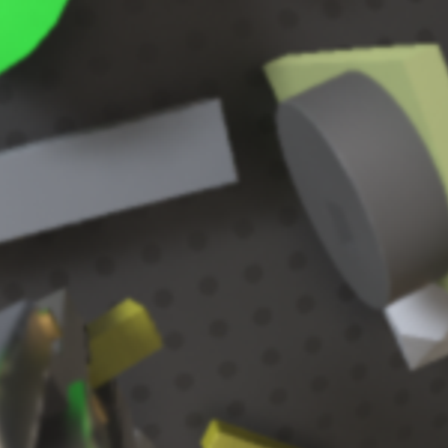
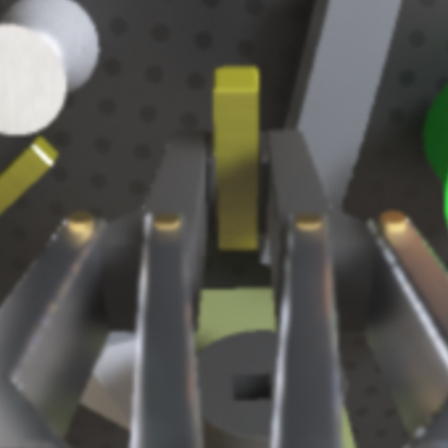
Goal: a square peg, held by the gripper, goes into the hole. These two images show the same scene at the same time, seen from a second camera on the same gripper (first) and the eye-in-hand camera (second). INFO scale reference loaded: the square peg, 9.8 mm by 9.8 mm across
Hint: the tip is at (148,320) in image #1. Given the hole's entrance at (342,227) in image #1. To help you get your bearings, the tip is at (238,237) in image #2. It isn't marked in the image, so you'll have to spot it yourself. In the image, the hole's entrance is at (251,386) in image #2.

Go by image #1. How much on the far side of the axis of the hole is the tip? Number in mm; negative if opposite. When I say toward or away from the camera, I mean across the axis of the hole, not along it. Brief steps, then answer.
Image #1: tip at (148,320), hole at (342,227)
Image #2: tip at (238,237), hole at (251,386)
Let g be the gap along the axis, d the offset away from image #1's camera, and s the offset downward in image #1
s ≈ -0.2 mm
In image #1 it looks 46.5 mm out along the axis: 0.97 g + 0.24 d = 46.5
In image #2 it looks 39.7 mm out along the axis: 0.72 g + 0.64 d - 0.28 s = 39.7
Solving: g = 45.2 mm, d = 11.1 mm
Answer: 11.1

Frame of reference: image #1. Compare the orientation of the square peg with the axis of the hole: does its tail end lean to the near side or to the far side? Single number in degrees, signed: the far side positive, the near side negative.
-14

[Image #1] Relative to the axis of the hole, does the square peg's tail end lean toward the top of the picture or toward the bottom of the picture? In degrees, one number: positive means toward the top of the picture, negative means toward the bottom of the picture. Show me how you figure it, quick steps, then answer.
Tip at (148,320)
10 mm back along its center line: (109,344)
If it were straight, that would be at (107,340)
The difference has a component of 4.9 px toward the bottom of the picture
At about 4.57 px/mm, that's 4.9 / 4.57 = 1.1 mm
Its tail end leans asin(1.1 / 10) = 6° that way, so its tip points toward the top of the picture
Answer: -6

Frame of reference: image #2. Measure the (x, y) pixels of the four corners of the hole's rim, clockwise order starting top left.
(231,374), (269,373), (272,399), (233,400)

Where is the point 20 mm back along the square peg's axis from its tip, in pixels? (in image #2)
(237,180)

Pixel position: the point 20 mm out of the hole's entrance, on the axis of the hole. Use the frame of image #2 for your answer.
(252,335)

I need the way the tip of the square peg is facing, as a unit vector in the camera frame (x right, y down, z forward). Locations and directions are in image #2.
[0.01, 0.83, 0.56]

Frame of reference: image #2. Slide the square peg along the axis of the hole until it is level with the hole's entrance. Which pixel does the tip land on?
(238,362)

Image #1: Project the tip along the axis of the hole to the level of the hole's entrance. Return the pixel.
(330,231)

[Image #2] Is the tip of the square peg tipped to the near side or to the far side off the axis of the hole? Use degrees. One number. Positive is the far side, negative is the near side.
15

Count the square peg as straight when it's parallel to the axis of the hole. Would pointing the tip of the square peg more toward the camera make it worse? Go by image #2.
No
